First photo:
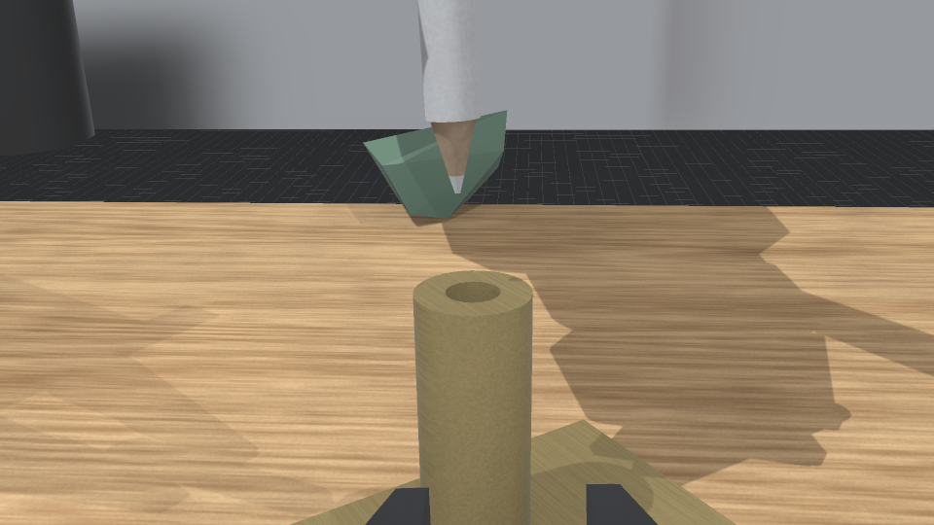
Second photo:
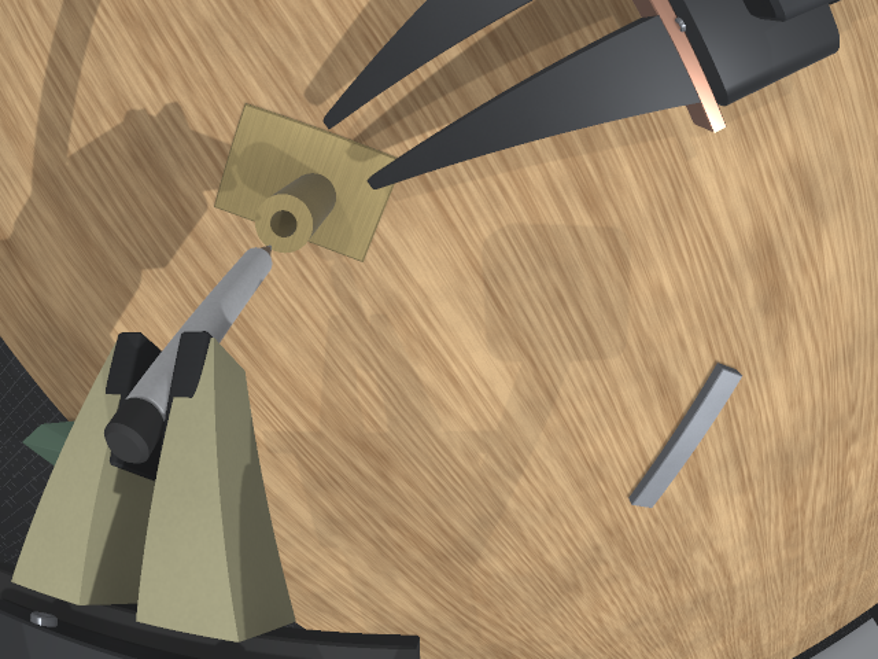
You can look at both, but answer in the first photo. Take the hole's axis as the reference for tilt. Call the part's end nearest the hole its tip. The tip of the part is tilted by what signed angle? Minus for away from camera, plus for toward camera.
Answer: +4°
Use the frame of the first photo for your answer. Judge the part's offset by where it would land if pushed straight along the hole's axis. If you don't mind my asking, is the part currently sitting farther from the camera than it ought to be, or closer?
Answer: farther
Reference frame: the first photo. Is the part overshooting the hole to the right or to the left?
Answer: left
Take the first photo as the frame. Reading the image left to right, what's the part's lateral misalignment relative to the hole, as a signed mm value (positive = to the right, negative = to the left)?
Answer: -2.2 mm
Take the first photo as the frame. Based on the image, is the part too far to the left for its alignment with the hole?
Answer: Yes
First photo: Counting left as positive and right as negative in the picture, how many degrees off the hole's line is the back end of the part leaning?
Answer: 2°
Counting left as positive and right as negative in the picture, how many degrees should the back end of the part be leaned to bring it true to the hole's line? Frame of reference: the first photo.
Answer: -2°
